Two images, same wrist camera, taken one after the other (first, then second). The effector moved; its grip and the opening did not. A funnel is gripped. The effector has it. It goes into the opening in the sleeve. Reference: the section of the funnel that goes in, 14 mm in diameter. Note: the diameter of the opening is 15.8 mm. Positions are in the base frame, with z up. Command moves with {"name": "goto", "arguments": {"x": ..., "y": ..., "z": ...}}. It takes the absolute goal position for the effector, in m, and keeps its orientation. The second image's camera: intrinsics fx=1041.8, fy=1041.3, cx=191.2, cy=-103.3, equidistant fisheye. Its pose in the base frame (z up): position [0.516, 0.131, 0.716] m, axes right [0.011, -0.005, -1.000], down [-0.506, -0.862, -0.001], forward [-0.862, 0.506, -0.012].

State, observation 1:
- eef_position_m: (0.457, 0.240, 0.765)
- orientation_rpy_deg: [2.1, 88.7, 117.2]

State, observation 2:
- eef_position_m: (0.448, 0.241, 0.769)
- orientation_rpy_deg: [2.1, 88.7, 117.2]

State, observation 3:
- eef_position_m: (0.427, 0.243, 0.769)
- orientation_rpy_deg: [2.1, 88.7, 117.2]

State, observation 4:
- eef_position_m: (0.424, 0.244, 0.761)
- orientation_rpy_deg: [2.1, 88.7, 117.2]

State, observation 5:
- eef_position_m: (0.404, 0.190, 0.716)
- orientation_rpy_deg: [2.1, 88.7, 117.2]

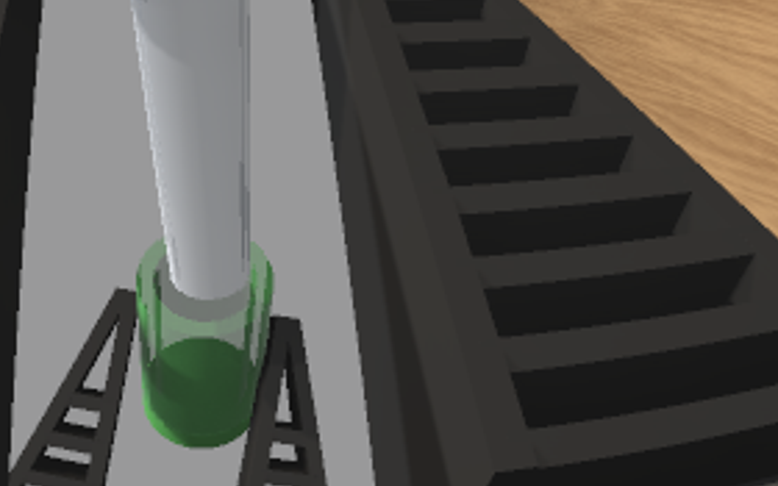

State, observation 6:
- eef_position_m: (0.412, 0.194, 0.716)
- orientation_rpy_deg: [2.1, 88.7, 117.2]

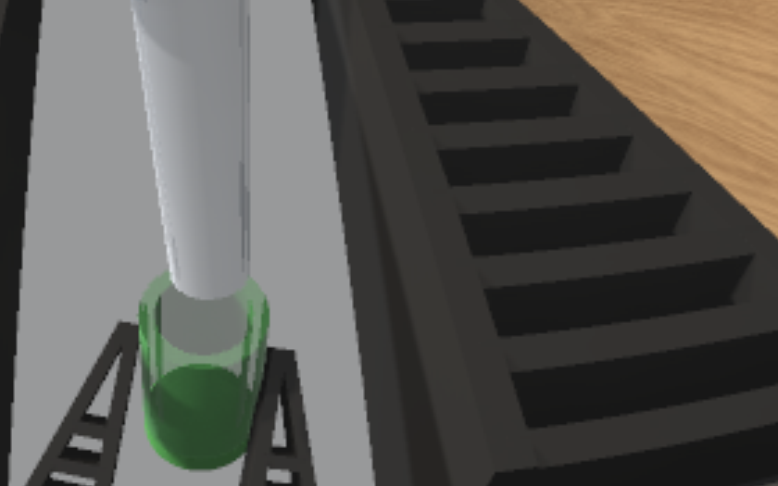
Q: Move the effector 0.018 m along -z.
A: {"name": "goto", "arguments": {"x": 0.412, "y": 0.194, "z": 0.698}}
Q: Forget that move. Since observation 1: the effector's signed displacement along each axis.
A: (-0.045, -0.046, -0.049)
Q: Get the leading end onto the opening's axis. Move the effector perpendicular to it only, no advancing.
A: {"name": "goto", "arguments": {"x": 0.409, "y": 0.200, "z": 0.716}}
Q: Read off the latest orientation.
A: [2.1, 88.7, 117.2]
